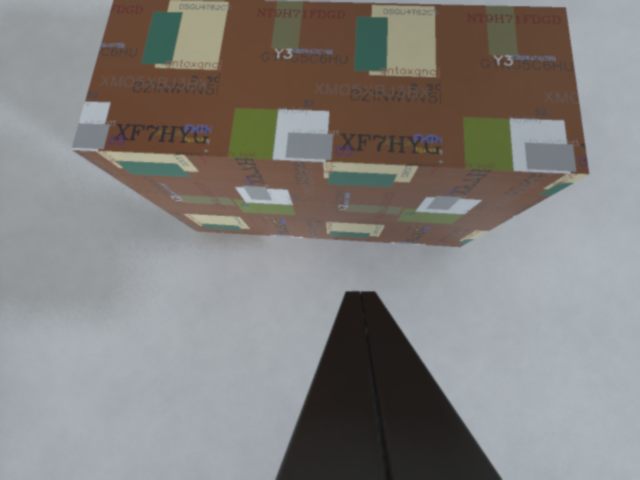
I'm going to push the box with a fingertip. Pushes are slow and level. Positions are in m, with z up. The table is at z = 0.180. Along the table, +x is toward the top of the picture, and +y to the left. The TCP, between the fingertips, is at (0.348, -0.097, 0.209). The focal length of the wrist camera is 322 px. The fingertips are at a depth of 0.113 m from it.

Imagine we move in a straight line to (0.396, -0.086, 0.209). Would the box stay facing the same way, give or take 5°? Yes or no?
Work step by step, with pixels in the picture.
The push goes from (359, 297) to (328, 170).
In the picture, it goes mostly up.
The center of mass is at (328, 151). Projected to the push's height, it's at (328, 162).
The push's line passes through the center of mass.
Pushing up, through the center of mass, slides it with almost no turn.
Answer: Yes
